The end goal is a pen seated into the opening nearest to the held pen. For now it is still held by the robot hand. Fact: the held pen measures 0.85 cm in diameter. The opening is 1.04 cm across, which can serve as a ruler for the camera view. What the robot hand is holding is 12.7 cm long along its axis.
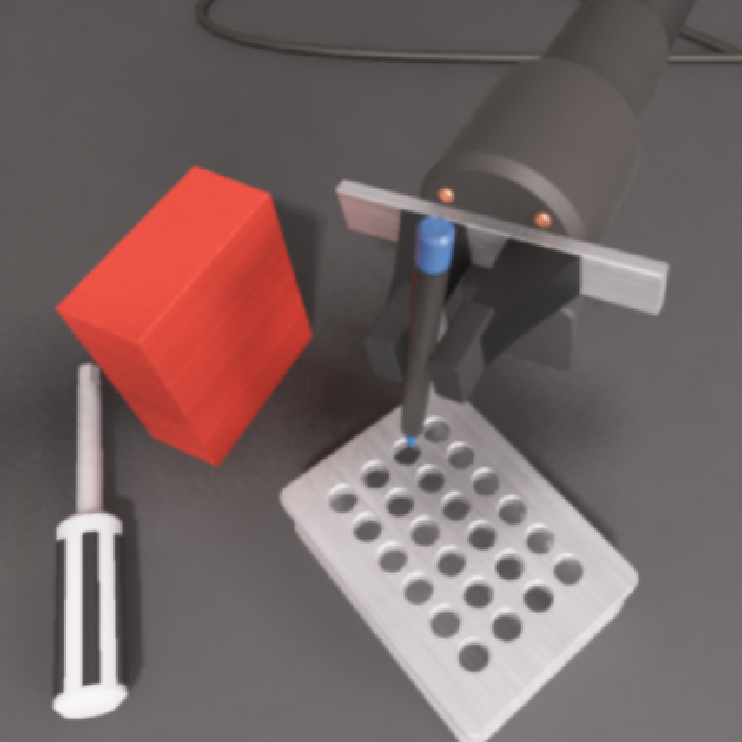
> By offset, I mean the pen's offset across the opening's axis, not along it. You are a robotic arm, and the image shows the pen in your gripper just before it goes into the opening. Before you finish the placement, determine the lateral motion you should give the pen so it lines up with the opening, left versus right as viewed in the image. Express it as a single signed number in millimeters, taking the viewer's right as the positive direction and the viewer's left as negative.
-1.5 mm

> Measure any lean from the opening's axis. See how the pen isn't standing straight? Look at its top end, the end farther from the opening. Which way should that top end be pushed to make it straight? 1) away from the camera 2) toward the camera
1

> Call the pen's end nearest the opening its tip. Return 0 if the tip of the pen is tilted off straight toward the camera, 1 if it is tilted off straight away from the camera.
1

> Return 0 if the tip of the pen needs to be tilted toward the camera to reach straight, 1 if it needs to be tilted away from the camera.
0

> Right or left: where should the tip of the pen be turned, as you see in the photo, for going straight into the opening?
right

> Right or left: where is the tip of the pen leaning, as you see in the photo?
left

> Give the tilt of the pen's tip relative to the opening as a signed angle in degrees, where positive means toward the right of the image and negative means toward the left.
-5.7°
